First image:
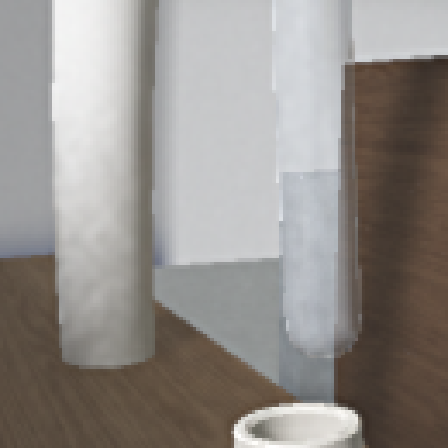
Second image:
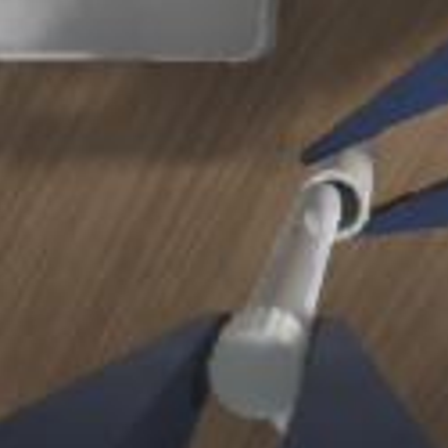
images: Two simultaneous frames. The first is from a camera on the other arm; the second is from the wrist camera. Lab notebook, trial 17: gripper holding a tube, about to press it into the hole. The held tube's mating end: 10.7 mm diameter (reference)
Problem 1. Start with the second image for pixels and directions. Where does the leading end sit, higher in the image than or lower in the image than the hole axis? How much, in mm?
4.2 mm higher
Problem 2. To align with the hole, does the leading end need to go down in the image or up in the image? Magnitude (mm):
4.2 mm down
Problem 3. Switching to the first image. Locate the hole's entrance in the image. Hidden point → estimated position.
[297, 422]
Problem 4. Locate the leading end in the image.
[325, 357]
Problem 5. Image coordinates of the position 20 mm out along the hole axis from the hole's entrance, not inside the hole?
[289, 288]
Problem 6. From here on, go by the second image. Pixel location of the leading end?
[320, 199]
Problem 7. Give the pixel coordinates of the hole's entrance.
[332, 206]
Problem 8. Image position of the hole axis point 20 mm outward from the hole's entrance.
[326, 226]
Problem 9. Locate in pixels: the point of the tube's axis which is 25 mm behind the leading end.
[311, 225]
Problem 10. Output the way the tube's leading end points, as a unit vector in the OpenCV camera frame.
[0.01, -0.22, 0.97]
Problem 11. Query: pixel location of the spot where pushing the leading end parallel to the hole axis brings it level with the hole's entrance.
[324, 190]
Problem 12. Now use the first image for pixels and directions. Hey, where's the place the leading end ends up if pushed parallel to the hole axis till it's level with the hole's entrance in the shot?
[328, 421]
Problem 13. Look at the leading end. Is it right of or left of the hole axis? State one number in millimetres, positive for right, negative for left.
4.6
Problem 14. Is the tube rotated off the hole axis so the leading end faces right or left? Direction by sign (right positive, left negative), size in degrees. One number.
0
